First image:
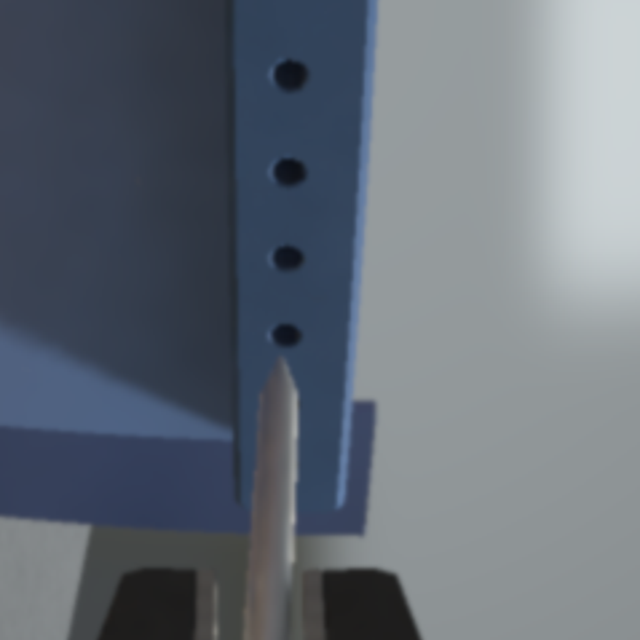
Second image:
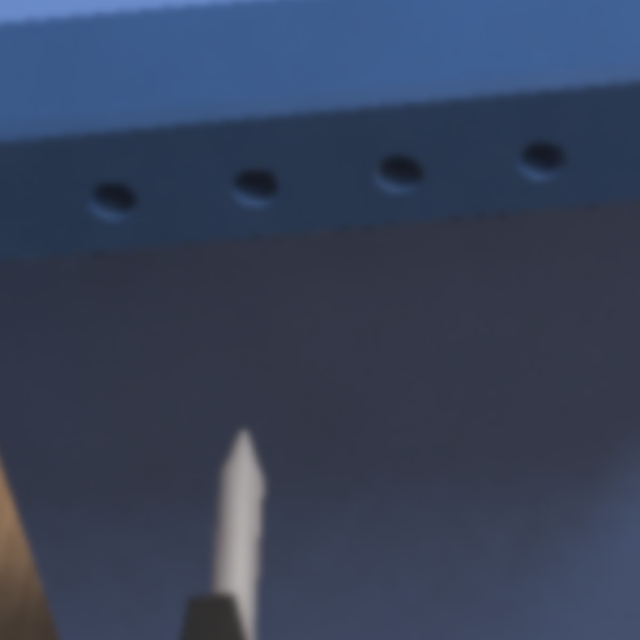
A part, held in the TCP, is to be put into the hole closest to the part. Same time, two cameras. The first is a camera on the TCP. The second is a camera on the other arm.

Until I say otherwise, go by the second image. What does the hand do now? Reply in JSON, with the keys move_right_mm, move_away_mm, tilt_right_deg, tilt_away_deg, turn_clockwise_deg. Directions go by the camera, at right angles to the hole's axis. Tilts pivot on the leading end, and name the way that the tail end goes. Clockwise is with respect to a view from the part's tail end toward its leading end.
{"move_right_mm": -0.2, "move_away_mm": -0.1, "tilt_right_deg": 0, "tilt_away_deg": 0, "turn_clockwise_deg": 0}
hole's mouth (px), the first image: (288, 172)
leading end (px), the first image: (280, 357)
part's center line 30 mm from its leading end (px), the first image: (269, 581)
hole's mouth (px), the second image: (256, 187)
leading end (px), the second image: (243, 432)
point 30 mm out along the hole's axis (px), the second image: (244, 390)
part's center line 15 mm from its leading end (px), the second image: (236, 550)
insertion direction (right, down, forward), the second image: [-0.09, -0.68, 0.73]
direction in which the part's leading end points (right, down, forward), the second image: [-0.09, -0.69, 0.72]
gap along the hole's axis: 35.6 mm
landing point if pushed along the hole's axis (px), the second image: (258, 188)
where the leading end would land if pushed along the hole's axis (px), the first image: (287, 173)
